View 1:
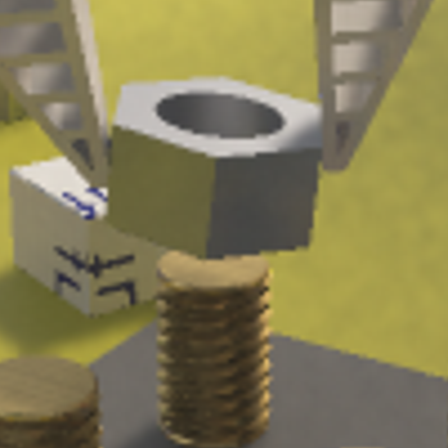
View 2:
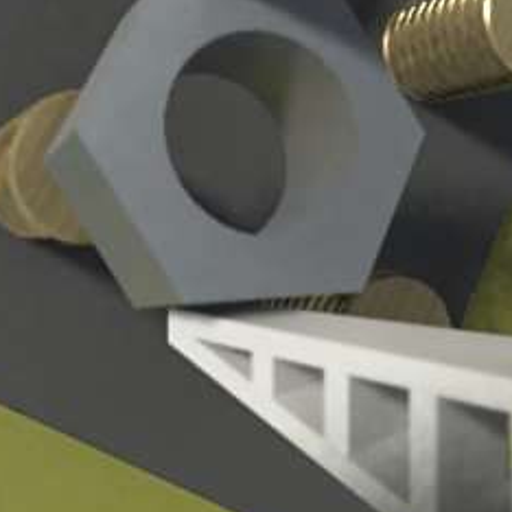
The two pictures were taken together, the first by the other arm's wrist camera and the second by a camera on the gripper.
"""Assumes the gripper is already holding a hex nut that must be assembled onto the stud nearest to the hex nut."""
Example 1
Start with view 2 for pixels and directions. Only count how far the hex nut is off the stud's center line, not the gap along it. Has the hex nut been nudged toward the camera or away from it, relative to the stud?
Away from it
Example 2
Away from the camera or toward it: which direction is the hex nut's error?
Away from the camera.
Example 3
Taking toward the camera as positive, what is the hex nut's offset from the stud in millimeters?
-10.1 mm
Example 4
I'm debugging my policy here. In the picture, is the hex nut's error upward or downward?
Downward
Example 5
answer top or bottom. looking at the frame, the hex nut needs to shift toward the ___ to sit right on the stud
top
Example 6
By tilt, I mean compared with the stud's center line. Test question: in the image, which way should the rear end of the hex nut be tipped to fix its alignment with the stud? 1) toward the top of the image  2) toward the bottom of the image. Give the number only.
2
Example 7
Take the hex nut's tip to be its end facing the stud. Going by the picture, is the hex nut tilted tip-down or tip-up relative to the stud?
tip-down
